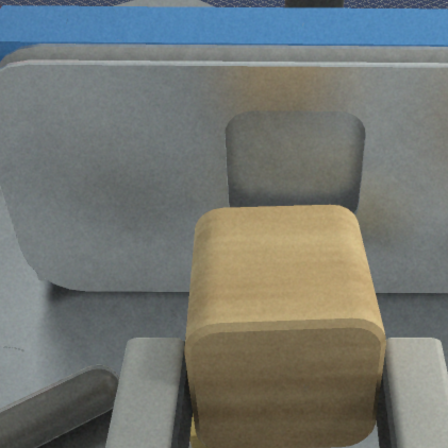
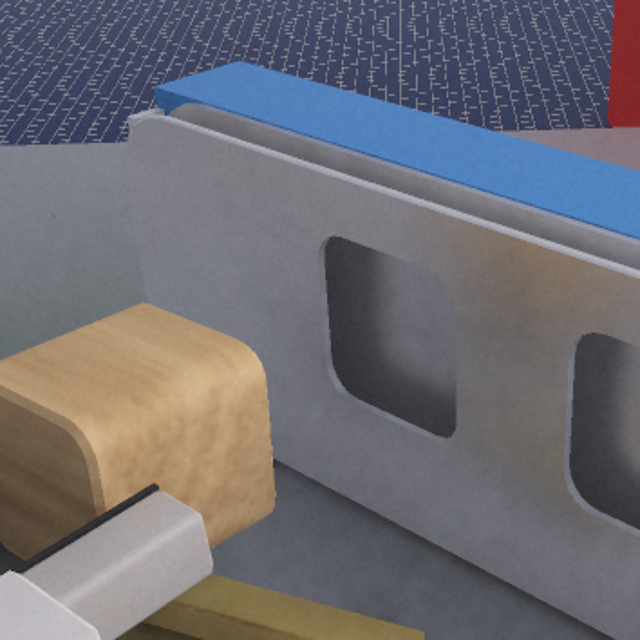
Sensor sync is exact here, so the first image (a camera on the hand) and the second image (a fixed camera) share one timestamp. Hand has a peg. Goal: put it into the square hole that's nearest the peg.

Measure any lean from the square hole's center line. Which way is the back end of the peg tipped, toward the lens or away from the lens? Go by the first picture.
Toward the lens

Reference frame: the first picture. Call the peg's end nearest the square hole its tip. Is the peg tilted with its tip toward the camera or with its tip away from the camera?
It's tilted 2.4° with its tip away from the camera.

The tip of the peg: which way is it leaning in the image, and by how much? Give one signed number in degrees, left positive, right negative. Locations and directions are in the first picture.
3.0°

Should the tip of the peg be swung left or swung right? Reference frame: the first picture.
It should be swung right.

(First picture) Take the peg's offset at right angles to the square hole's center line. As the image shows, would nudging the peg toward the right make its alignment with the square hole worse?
No

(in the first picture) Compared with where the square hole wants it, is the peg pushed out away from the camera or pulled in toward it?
Pulled in

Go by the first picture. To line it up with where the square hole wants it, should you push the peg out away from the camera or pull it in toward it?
Push out
